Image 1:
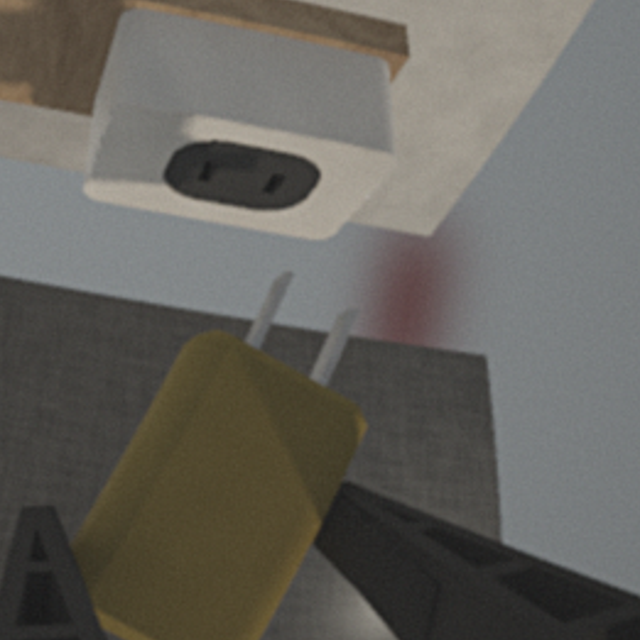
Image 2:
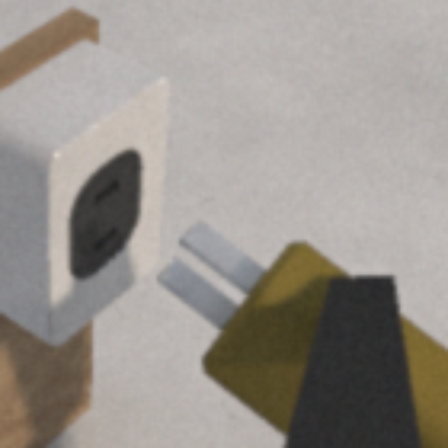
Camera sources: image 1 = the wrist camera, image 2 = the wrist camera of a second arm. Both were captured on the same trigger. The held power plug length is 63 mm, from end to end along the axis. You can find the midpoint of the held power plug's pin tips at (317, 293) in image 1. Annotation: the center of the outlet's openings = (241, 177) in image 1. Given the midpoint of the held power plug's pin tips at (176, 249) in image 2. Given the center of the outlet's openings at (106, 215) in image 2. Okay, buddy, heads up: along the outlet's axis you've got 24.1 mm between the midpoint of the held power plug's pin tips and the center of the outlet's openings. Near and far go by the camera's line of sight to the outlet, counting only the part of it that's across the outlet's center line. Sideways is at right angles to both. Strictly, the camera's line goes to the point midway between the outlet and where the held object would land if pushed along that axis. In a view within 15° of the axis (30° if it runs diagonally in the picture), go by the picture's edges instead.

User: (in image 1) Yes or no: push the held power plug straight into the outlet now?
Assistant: No. Tilt the held power plug's back end 21° right, pivoting on its leading end. Shift the held power plug 14.1 mm left and 4.6 mm away from the camera. Then push it straight in.
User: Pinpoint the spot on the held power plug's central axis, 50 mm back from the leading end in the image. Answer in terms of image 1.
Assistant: (175, 571)
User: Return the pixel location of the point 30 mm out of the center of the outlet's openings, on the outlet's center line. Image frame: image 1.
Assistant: (231, 333)
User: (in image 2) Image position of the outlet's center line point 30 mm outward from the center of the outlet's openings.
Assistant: (225, 285)
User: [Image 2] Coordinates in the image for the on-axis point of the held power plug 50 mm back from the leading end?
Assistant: (397, 419)
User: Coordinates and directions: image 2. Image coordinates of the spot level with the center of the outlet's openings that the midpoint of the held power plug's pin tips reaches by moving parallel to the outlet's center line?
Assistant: (77, 192)
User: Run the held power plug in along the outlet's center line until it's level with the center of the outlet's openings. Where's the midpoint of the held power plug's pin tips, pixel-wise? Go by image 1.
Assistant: (318, 165)
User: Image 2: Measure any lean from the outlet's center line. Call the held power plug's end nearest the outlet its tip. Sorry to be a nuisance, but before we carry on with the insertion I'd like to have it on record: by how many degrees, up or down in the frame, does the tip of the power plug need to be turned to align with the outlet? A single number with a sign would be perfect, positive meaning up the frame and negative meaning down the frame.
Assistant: -8°
